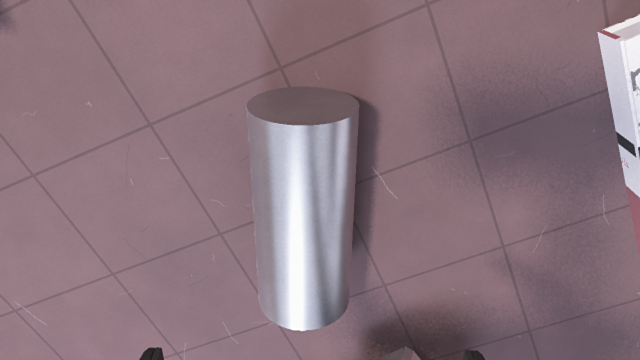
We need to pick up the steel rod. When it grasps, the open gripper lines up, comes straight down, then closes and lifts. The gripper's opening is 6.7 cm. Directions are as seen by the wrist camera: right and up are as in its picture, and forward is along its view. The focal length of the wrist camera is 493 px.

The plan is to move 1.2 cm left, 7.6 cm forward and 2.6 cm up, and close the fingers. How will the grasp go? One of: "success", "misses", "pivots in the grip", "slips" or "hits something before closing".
success

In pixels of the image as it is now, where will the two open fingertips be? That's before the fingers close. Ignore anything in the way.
(196, 213) and (374, 215)

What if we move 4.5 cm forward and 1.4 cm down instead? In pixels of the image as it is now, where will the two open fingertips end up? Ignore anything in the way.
(208, 348) and (421, 350)

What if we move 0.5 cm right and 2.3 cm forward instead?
(208, 322) and (455, 325)

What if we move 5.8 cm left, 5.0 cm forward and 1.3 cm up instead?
(32, 258) and (239, 260)

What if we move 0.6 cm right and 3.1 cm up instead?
(190, 215) and (489, 218)

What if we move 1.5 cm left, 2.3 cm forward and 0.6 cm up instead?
(135, 299) and (384, 301)
